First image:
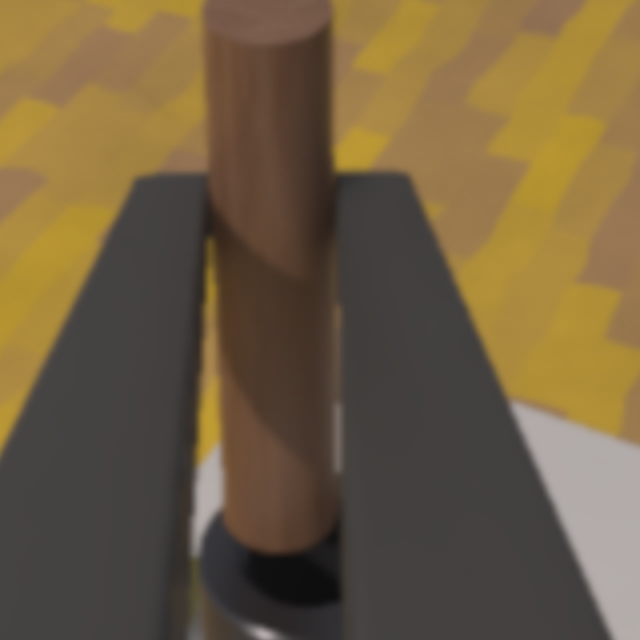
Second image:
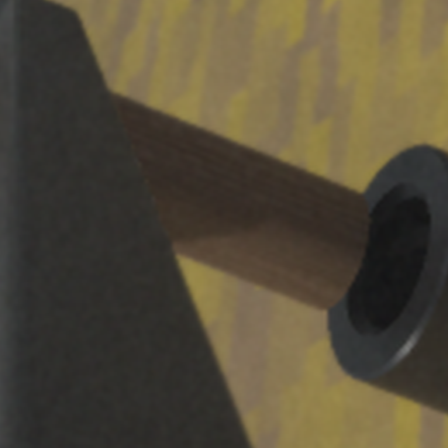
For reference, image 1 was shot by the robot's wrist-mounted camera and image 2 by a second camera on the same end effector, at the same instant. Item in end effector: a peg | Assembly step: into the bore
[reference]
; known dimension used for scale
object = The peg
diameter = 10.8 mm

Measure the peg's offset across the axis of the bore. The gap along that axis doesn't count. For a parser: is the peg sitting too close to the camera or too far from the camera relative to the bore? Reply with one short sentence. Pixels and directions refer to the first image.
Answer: It is too far from the camera.
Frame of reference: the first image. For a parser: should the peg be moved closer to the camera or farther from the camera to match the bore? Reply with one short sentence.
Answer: It should be moved closer to the camera.
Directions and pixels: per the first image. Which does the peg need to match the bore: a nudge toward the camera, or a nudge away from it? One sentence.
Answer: It needs a nudge toward the camera.
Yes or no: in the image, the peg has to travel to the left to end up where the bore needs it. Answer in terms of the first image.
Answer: No
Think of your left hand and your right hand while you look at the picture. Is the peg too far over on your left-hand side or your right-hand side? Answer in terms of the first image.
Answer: It's too far over on the left-hand side.
